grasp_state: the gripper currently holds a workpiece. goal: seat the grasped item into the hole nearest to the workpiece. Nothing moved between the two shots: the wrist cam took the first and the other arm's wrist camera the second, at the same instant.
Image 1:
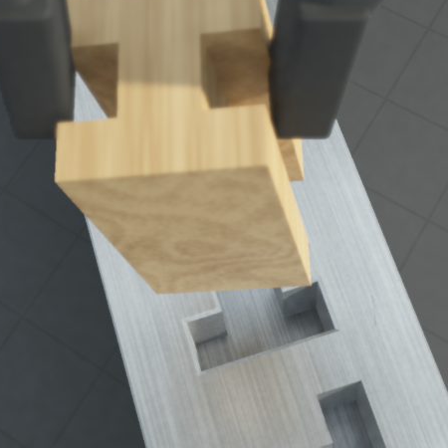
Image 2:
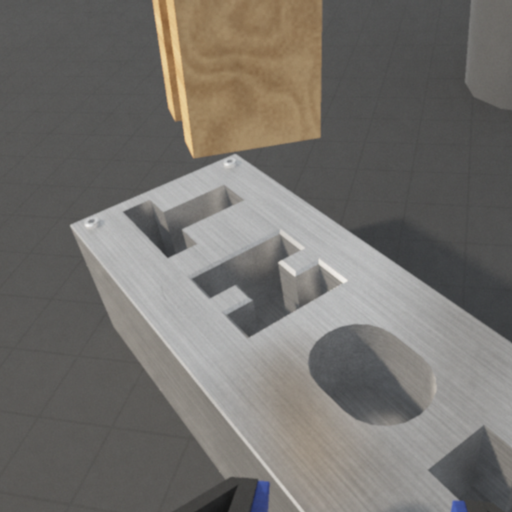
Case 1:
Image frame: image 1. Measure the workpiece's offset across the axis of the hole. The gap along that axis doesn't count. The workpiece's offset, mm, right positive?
-0.9 mm

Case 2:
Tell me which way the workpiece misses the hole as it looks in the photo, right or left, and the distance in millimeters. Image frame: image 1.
Left, 0.9 millimeters

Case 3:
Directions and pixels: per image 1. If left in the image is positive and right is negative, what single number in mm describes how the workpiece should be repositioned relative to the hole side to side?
-0.9 mm

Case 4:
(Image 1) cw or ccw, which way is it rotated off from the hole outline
cw

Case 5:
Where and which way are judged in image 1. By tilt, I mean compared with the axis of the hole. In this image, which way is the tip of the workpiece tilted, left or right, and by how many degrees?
Right, 6 degrees

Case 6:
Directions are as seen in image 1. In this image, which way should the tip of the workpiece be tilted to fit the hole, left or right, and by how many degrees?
Left, 6 degrees
